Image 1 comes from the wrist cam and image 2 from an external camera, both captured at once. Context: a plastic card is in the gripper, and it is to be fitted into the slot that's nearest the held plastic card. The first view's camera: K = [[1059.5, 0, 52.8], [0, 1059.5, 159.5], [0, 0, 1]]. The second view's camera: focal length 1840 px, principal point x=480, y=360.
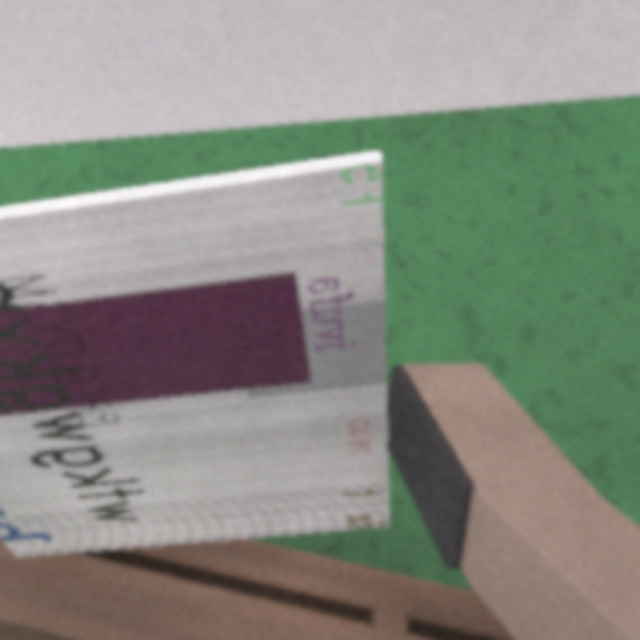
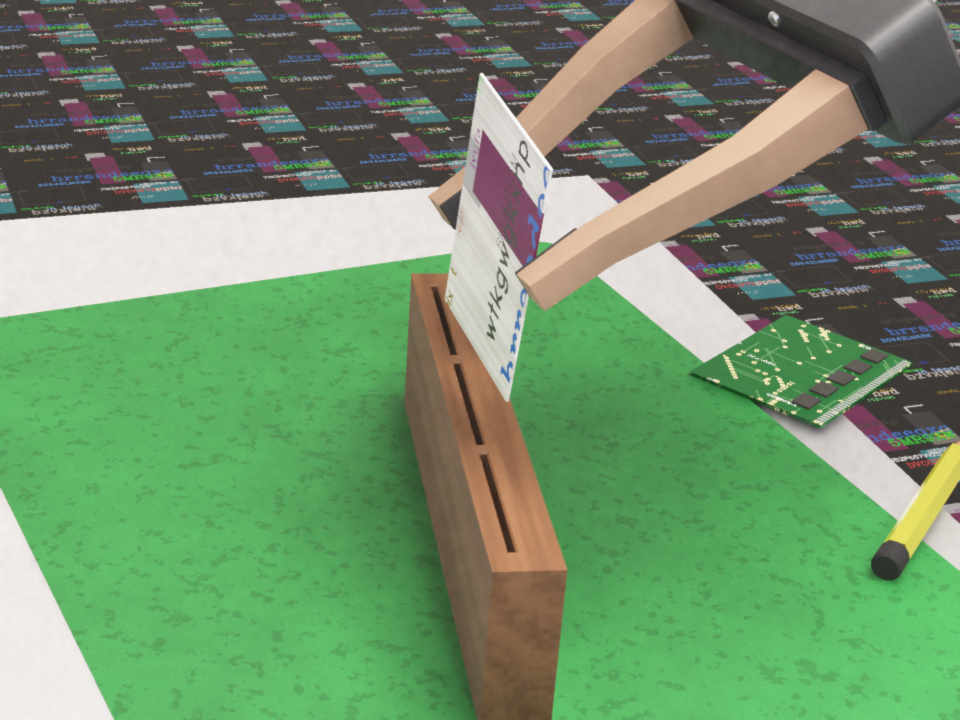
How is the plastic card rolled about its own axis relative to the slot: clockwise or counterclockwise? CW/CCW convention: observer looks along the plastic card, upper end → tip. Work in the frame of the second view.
Counterclockwise
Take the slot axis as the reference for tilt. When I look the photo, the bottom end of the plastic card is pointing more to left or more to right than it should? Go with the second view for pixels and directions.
left
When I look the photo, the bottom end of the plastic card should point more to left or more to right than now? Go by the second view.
right
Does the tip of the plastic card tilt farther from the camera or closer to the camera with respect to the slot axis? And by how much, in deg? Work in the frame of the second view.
Farther, 11°
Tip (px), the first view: x=196, y=539
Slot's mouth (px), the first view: x=195, y=572
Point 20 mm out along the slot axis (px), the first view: x=202, y=531
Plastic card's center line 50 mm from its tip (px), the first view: x=129, y=391
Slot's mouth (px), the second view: x=468, y=401
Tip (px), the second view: x=475, y=349
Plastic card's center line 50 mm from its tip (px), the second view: x=497, y=220
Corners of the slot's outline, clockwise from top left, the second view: x=453, y=362, x=459, y=361, x=484, y=443, x=476, y=443
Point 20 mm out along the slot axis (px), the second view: x=471, y=346
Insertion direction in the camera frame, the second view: [-0.07, 0.89, 0.46]
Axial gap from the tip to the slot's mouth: 19 mm
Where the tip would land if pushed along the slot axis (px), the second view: x=471, y=401
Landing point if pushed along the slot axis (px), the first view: x=190, y=579
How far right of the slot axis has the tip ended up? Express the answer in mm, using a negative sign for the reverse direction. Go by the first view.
-1
